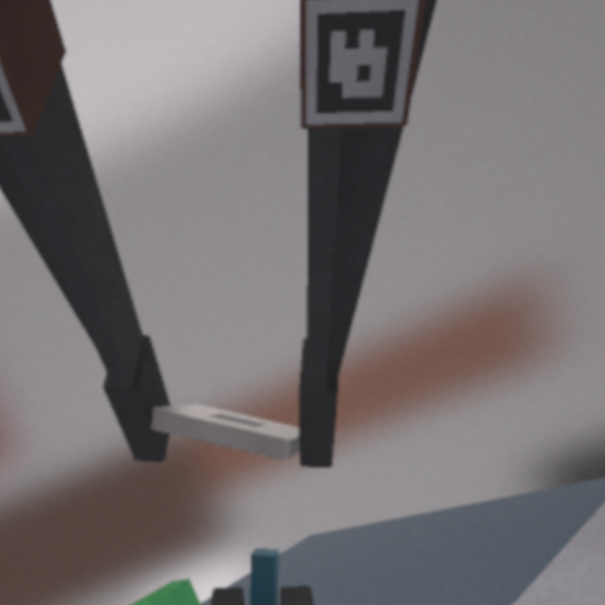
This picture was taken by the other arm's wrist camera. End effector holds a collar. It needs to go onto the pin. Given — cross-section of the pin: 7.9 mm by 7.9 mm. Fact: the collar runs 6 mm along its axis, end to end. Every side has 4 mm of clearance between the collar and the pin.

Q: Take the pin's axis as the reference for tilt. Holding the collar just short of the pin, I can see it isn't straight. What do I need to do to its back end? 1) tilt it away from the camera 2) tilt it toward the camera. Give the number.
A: 1
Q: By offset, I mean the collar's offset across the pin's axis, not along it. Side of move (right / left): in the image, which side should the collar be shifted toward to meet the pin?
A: Right
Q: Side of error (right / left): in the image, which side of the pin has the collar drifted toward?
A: Left
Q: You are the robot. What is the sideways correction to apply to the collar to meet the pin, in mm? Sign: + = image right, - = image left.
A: +10.2 mm
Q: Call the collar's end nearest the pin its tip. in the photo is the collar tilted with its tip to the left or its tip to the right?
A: left
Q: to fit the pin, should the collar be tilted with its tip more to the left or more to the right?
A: right
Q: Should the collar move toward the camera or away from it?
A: toward
